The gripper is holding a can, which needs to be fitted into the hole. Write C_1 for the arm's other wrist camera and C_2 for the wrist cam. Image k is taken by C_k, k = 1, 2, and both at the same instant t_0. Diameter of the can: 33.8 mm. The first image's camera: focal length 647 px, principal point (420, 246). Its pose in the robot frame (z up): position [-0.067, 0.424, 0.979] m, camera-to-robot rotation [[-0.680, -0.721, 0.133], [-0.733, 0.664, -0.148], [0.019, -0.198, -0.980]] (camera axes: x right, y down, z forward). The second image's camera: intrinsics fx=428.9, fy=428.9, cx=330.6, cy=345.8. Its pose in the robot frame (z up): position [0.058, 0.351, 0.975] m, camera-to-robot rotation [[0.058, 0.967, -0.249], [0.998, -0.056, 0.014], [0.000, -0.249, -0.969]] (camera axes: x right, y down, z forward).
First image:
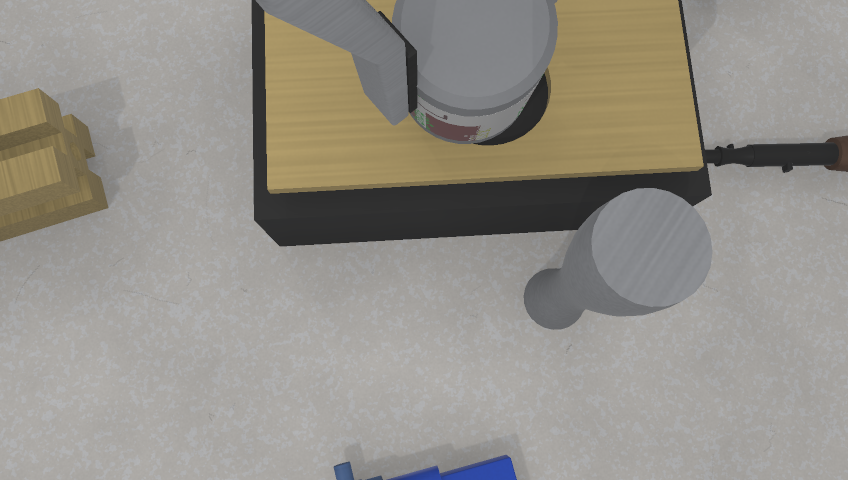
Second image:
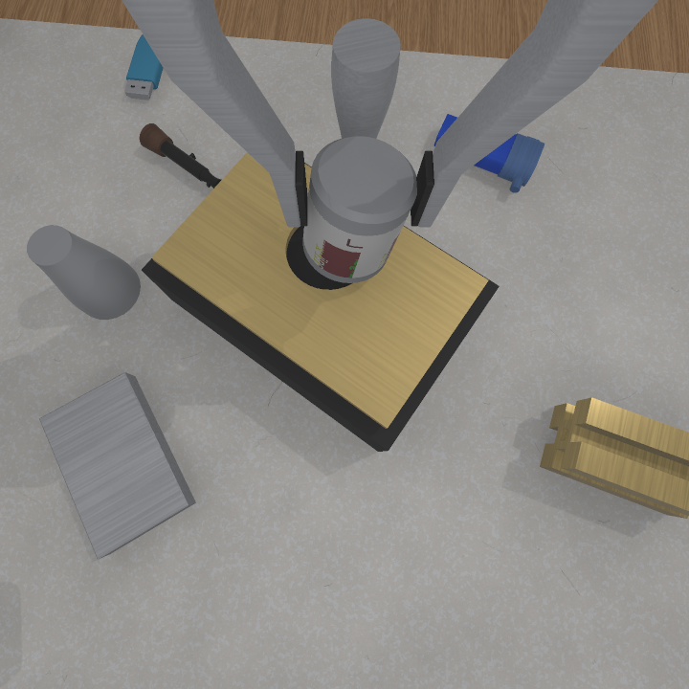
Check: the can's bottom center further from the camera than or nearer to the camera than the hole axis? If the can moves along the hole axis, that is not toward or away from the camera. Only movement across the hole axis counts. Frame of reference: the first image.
Nearer

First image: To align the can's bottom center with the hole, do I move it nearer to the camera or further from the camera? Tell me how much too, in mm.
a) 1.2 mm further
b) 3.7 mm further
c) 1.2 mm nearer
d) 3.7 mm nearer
b

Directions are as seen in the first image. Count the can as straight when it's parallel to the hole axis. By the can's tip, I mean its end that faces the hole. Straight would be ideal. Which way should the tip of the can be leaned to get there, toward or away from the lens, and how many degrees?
Toward the lens, 10°
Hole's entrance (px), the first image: (486, 83)
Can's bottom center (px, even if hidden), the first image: (464, 81)
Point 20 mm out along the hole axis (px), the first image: (496, 47)
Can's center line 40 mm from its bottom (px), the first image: (475, 23)
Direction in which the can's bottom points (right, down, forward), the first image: [0.01, 0.03, 1.00]
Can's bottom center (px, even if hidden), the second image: (345, 247)
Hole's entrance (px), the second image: (329, 249)
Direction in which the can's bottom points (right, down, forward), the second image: [-0.13, 0.35, 0.93]
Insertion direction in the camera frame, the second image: [0.00, 0.25, 0.97]
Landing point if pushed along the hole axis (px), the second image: (344, 254)
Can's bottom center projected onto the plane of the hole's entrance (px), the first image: (462, 91)
